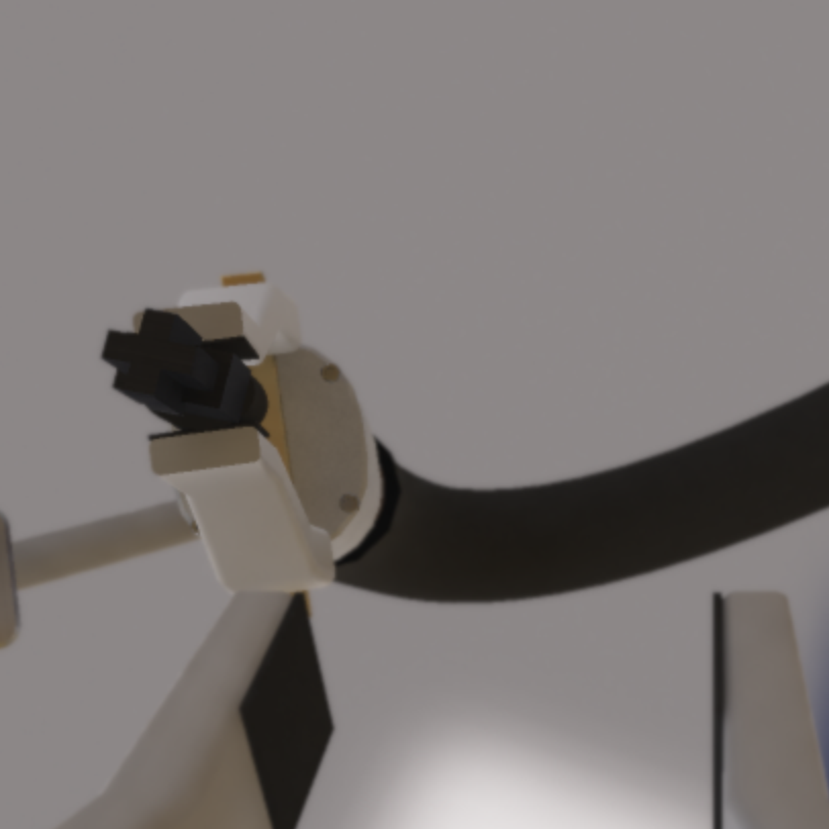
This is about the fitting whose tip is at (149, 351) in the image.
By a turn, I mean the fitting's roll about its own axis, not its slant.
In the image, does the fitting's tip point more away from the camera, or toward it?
toward
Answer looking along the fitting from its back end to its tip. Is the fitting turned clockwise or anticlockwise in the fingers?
anticlockwise
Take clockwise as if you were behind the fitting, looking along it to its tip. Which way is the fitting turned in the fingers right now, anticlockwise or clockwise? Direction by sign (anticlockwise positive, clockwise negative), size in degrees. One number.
20
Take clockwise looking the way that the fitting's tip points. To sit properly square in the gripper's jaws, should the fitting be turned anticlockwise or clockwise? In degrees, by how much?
clockwise, 20 degrees
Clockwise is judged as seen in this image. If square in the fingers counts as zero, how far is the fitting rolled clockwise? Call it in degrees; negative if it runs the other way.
20
